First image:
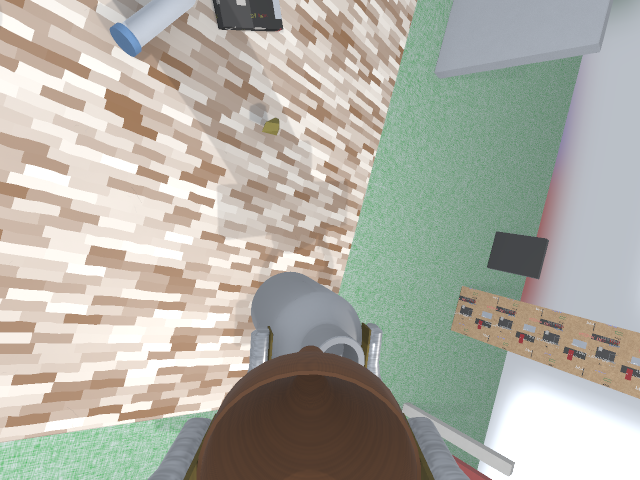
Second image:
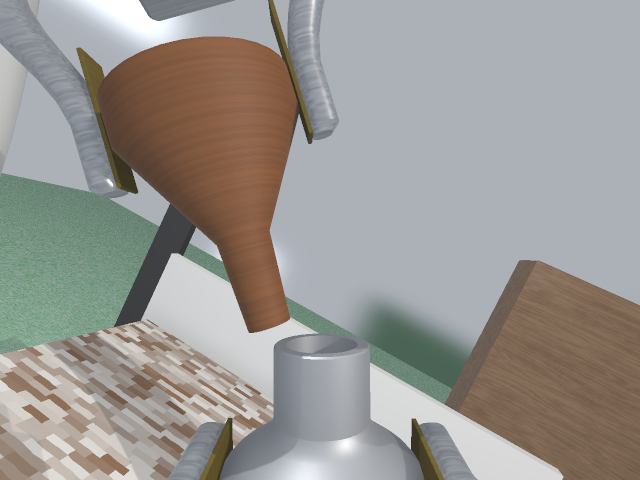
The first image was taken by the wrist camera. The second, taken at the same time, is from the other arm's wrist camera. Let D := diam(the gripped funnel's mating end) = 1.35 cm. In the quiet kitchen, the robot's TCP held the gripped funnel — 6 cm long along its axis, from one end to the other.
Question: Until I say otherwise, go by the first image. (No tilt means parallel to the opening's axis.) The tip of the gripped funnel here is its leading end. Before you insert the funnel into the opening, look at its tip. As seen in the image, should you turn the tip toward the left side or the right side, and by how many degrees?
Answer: The left side, 17 degrees
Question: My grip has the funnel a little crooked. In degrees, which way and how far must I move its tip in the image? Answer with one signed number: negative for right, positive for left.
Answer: 17°
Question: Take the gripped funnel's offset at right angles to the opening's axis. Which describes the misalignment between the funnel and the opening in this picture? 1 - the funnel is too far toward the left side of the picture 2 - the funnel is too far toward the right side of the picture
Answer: 1
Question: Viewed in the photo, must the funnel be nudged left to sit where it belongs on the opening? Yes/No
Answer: No
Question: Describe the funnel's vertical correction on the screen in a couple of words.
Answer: Move it down
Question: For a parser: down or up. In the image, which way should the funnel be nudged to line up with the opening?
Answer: down
